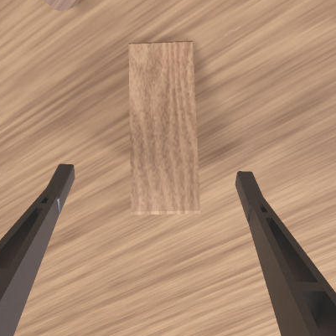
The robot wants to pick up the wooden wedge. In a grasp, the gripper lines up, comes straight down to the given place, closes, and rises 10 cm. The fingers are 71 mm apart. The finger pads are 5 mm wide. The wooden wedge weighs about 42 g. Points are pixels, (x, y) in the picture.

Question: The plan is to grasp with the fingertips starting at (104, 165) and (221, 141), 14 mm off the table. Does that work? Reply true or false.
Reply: true
